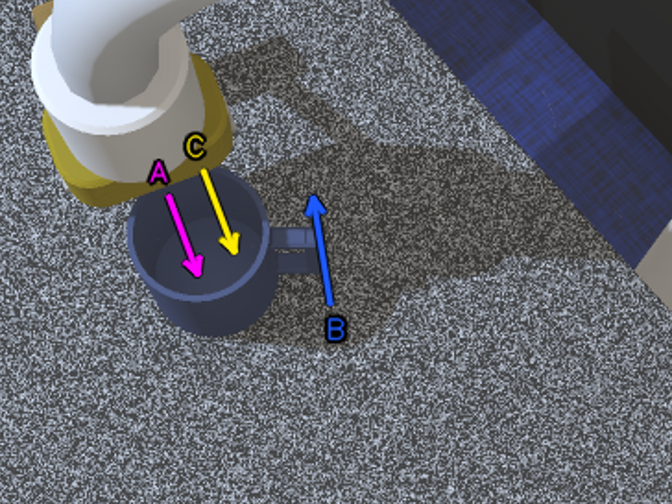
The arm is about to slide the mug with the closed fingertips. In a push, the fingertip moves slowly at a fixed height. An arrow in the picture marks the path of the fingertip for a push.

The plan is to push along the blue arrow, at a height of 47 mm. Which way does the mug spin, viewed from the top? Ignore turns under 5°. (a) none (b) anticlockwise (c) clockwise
b
